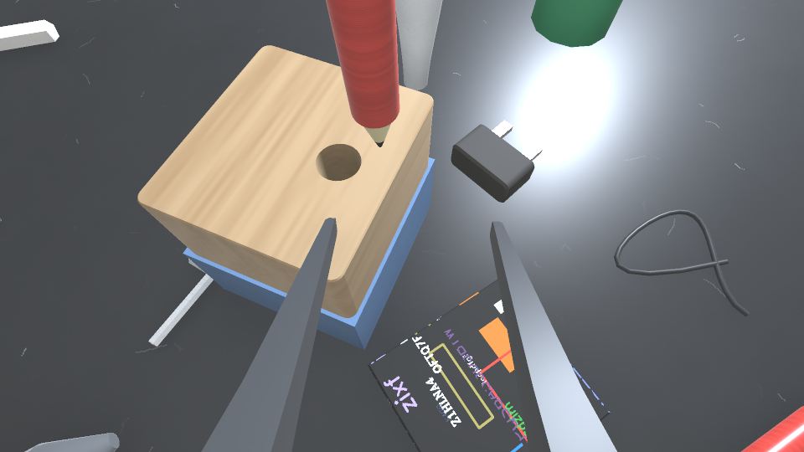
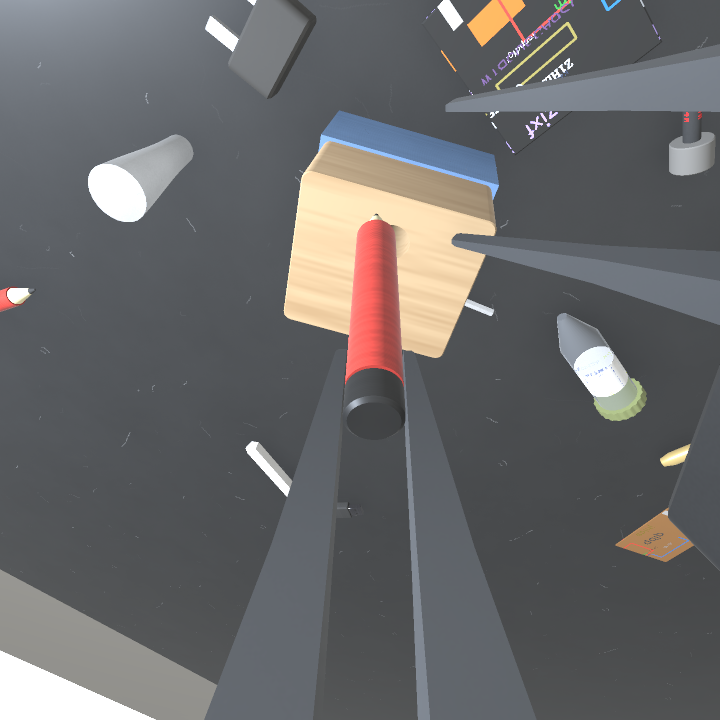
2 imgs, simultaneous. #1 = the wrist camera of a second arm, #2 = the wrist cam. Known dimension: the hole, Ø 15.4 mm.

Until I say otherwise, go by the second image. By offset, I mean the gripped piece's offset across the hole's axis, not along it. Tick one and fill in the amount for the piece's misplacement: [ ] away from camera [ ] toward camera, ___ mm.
Toward camera, 12 mm
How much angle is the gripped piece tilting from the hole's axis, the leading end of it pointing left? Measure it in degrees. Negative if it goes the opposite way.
7
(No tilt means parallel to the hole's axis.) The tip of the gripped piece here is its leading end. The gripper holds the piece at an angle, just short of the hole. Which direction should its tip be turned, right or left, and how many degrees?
Right, 7 degrees
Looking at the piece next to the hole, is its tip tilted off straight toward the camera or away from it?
Its tip is tilted off away from the camera.
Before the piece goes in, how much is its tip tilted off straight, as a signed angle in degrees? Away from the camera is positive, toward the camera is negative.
+2°
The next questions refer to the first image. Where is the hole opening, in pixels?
(338, 161)
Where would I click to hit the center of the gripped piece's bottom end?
(380, 145)
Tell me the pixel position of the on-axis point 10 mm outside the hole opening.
(334, 142)
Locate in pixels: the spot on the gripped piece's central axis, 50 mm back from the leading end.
(363, 21)
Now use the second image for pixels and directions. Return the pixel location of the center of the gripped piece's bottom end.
(376, 215)
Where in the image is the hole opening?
(391, 242)
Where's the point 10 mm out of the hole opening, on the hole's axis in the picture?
(388, 253)
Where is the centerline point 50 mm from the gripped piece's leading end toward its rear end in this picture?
(375, 280)
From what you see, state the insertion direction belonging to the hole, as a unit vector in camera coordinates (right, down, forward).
[0.14, -0.64, 0.75]
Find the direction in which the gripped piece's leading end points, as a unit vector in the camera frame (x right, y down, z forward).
[0.02, -0.64, 0.76]
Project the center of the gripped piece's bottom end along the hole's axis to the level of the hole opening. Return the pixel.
(377, 210)
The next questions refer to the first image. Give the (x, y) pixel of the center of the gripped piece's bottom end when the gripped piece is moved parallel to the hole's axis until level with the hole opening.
(380, 153)
